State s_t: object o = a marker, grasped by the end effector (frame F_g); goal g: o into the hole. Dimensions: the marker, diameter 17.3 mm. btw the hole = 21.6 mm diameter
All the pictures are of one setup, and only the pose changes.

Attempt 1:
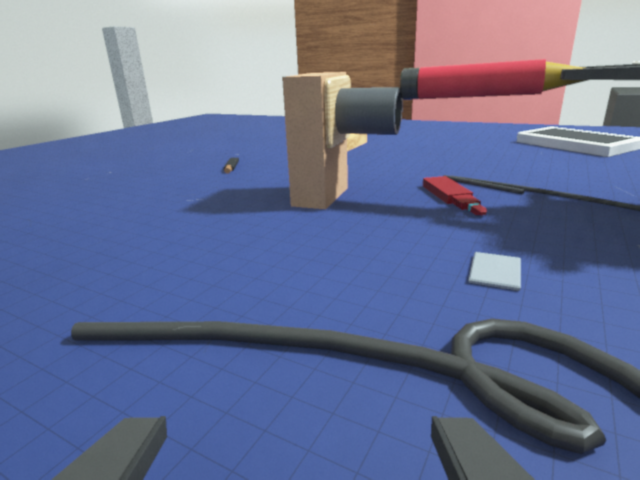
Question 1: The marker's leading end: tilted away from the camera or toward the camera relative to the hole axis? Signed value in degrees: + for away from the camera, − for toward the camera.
+1
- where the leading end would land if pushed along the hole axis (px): [401, 84]
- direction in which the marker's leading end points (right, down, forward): [-0.93, -0.08, 0.36]

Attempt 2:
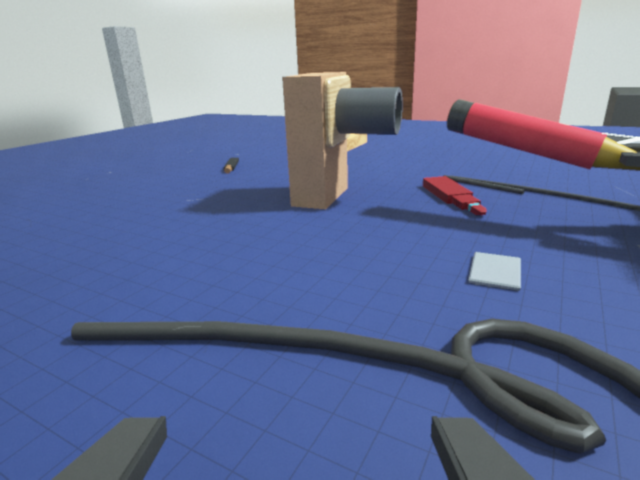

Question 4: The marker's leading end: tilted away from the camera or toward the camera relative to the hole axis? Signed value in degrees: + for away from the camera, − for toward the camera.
+14
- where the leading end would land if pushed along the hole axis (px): [397, 114]
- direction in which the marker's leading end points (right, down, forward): [-0.81, -0.38, 0.45]

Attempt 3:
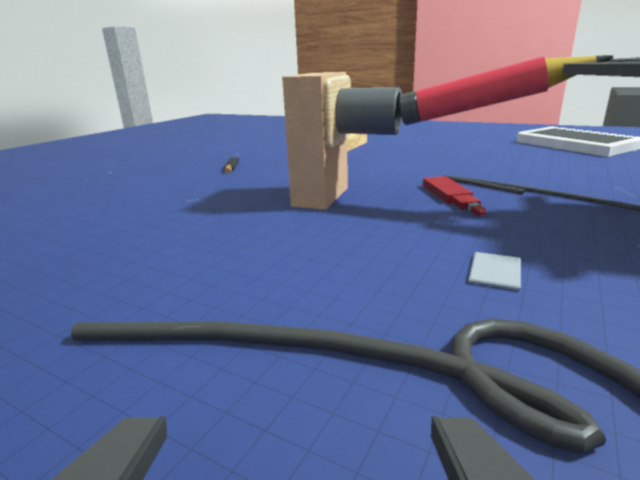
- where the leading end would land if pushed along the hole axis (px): [397, 110]
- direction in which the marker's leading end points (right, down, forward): [-0.91, 0.13, 0.38]

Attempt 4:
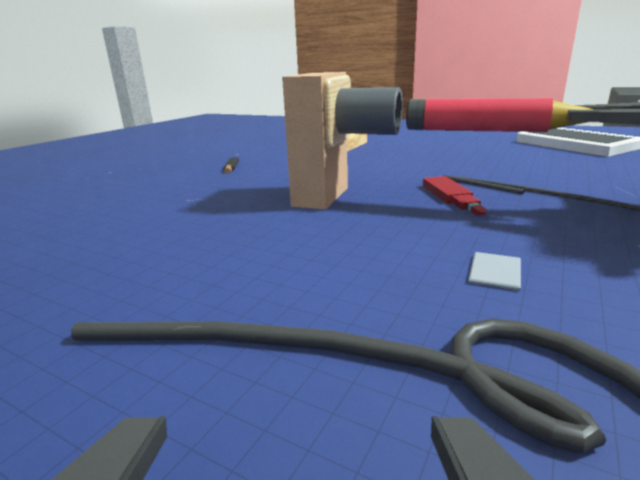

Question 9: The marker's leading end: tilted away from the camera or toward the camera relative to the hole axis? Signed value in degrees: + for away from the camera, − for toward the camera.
0
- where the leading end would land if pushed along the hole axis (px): [398, 114]
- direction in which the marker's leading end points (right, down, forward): [-0.94, -0.10, 0.33]

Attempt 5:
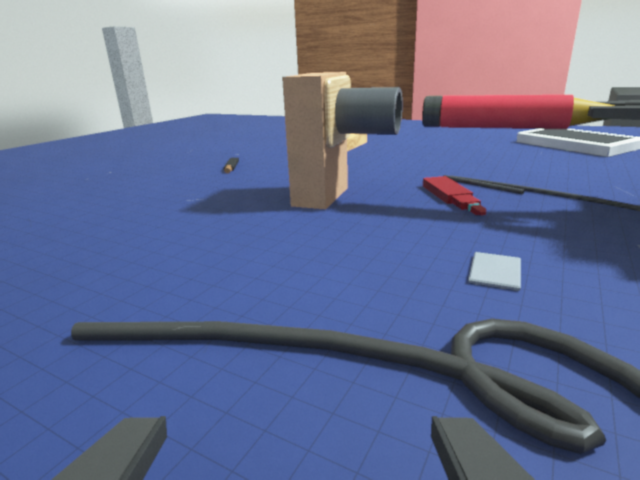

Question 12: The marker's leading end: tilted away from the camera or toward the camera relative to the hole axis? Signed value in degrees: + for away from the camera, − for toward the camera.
0
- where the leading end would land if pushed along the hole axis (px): [398, 111]
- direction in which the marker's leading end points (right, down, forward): [-0.94, -0.11, 0.33]

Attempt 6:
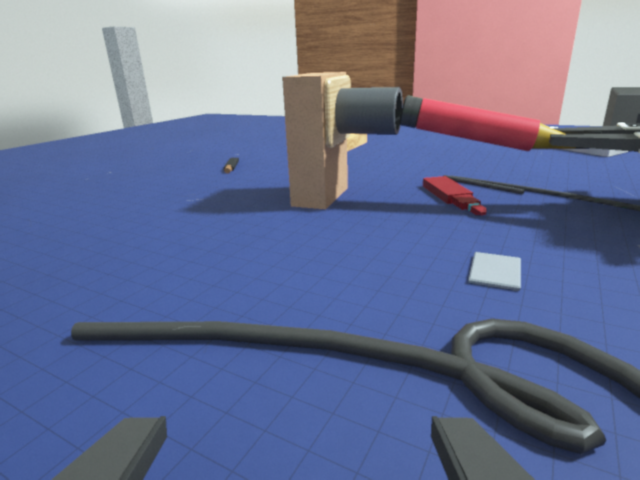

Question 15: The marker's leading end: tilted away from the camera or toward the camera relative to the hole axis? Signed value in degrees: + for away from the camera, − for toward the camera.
-5
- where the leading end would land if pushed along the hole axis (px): [399, 110]
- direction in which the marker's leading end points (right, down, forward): [-0.95, -0.25, 0.19]

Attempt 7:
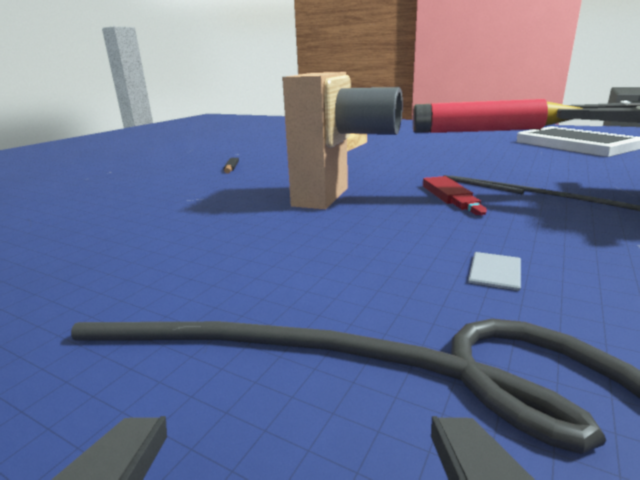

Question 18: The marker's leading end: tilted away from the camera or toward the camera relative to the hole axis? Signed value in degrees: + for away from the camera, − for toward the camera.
-13
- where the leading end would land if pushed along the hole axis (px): [401, 119]
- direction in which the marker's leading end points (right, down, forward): [-0.99, 0.00, 0.14]

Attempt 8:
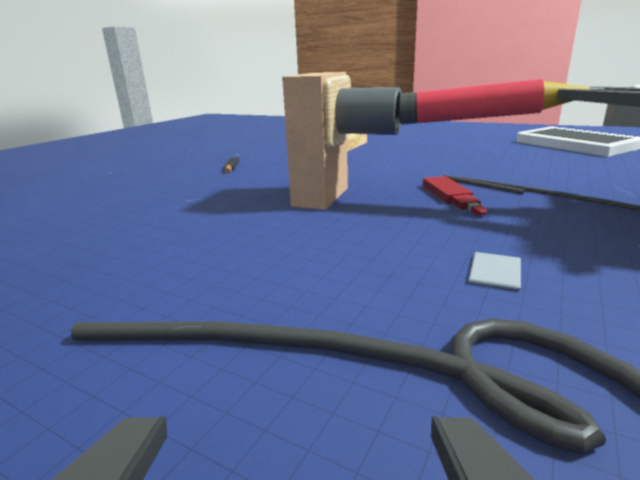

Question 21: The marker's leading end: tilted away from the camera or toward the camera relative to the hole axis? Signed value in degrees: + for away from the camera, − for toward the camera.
-4
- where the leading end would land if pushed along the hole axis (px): [398, 109]
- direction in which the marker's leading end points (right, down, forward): [-0.96, 0.00, 0.29]
